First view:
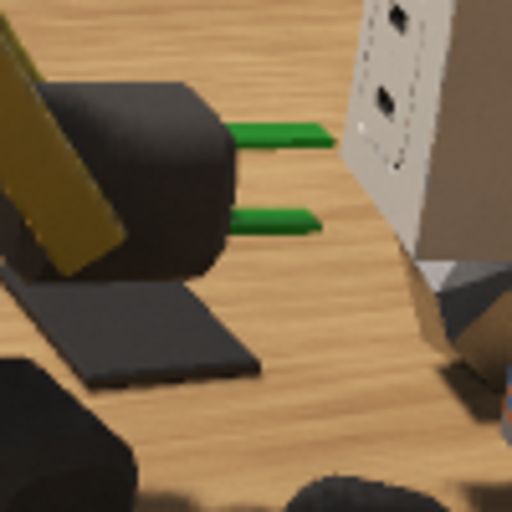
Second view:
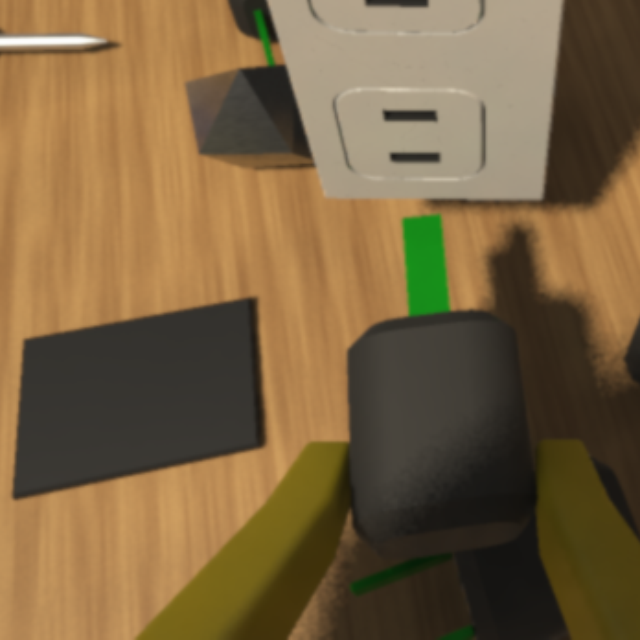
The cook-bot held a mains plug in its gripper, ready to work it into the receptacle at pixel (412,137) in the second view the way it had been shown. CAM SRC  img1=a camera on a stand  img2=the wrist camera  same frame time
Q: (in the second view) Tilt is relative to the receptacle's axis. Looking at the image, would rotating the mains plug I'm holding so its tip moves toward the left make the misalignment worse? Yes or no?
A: Yes
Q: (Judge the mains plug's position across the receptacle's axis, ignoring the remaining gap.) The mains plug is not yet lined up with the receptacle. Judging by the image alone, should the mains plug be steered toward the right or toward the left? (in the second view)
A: Toward the left
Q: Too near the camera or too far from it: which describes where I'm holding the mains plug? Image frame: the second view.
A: Too far from it.
